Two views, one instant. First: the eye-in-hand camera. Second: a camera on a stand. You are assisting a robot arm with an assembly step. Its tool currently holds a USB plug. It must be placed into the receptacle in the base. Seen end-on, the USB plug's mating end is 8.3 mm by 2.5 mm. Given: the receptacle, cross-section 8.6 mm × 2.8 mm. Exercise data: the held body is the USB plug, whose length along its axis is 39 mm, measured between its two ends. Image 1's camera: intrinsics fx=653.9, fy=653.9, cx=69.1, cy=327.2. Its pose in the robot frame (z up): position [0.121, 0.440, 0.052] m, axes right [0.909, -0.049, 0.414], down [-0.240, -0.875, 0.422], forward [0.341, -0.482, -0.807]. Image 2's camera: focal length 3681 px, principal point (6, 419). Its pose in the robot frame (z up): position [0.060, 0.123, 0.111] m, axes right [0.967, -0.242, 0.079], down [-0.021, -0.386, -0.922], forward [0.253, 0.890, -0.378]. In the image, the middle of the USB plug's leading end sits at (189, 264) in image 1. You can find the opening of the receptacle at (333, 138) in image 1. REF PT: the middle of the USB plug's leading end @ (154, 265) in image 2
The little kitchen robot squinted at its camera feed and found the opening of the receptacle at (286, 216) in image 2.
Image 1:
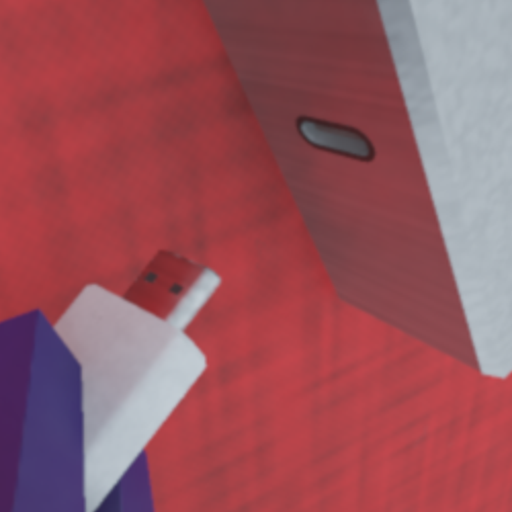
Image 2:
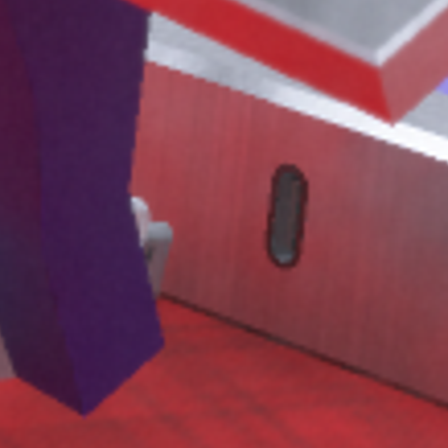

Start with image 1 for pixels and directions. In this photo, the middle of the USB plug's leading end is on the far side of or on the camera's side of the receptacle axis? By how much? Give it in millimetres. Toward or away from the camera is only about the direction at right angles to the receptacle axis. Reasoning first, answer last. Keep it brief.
Image 1: leading end at (189, 264), receptacle at (333, 138)
Image 2: leading end at (154, 265), receptacle at (286, 216)
Let g be the gap along the axis, d the offset away from image 1's camera, and s the offset downward in image 1
s ≈ -0.4 mm
In image 1 it looks 16.8 mm out along the axis: 0.89 g + 0.47 d = 16.8
In image 2 it looks 0.8 mm across the axis (down is positive): 0.98 d - 0.18 s = 0.8
Solving: g = 18.5 mm, d = 0.7 mm
So: 0.7 mm to the far side
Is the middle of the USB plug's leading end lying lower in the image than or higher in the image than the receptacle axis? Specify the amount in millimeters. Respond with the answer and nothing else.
0.4 mm higher
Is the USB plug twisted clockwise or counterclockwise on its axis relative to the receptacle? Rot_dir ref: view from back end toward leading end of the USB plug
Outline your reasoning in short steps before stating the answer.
Across its leading end, its midline runs from (162, 252) to (220, 276)
Matched to the receptacle, that would run from (163, 254) to (218, 274)
So it's rolled about 4° clockwise
So: clockwise
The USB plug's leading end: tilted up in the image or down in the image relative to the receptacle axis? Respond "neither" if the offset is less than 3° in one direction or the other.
up
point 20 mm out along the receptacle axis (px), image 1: (183, 275)
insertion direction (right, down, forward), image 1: [0.74, -0.67, 0.03]
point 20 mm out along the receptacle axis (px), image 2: (143, 259)
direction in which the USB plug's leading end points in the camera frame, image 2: [0.60, -0.12, 0.79]
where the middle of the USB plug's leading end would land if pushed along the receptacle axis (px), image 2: (287, 225)
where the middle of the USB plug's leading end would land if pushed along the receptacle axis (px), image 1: (327, 137)
